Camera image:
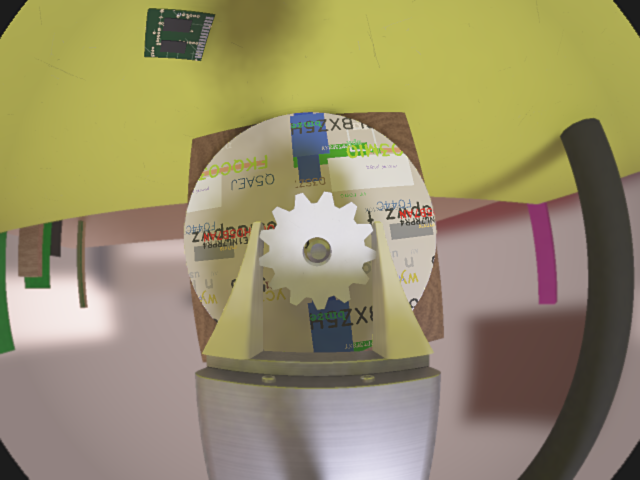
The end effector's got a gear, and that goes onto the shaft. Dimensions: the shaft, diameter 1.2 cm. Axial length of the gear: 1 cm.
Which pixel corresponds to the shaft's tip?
x=318, y=251
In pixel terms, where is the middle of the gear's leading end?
x=317, y=249
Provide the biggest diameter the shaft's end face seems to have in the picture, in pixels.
16
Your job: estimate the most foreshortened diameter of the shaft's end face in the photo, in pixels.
16
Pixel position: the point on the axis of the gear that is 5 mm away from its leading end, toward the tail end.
x=317, y=250
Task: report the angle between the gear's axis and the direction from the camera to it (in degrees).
5.3
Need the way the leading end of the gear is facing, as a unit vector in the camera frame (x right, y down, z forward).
[-0.01, -0.04, 1.00]
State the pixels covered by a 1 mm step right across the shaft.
2.0
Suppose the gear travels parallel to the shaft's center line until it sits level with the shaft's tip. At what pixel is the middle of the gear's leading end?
x=317, y=250
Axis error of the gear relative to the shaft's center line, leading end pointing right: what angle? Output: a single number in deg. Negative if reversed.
-1.2
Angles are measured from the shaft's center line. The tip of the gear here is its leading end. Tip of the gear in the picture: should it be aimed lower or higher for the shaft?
lower
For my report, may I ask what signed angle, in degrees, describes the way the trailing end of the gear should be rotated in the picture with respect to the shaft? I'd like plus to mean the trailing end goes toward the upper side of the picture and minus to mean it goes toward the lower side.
+9.7°
